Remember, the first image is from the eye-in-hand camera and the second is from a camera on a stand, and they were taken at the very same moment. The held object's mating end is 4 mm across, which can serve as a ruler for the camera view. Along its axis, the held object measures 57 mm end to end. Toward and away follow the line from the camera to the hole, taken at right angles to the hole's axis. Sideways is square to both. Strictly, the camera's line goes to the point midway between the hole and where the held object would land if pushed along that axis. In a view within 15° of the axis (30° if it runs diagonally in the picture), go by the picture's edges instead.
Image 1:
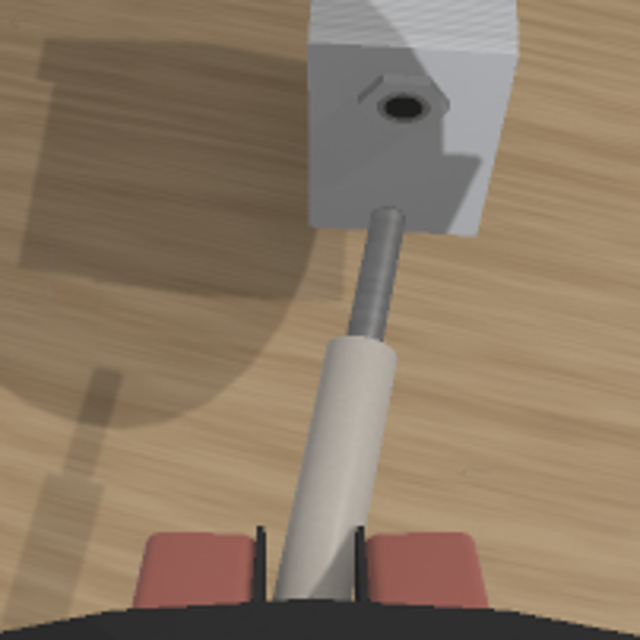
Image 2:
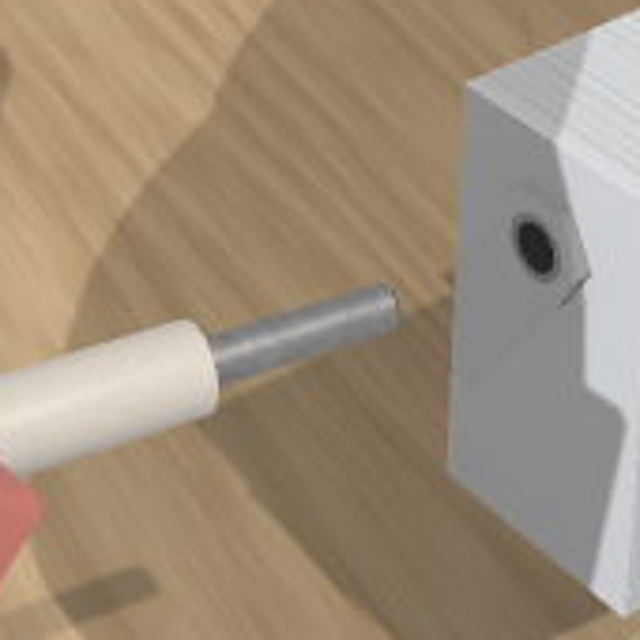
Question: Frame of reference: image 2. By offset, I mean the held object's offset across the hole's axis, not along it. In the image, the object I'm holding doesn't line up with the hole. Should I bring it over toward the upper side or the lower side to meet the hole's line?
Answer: lower
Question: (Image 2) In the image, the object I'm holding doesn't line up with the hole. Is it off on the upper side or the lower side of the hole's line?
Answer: upper
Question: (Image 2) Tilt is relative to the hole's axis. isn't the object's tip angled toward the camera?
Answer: yes
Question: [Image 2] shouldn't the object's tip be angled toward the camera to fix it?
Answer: no
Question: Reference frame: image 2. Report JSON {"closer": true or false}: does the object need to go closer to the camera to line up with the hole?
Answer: {"closer": true}
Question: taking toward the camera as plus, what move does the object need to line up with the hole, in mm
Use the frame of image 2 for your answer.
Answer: +1.0 mm
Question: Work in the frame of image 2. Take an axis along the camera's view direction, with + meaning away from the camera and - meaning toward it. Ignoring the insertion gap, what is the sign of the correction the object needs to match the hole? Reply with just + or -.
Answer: -
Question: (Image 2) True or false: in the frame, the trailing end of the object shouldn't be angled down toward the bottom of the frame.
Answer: False
